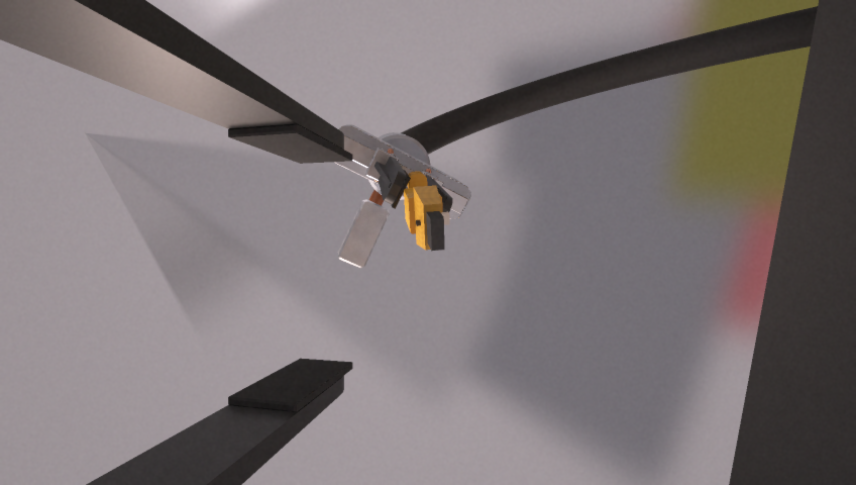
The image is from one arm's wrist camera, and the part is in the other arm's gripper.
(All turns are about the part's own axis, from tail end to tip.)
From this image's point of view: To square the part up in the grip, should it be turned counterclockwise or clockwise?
Clockwise

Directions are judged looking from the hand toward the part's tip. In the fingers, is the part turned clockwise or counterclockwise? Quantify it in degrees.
Clockwise, 30 degrees
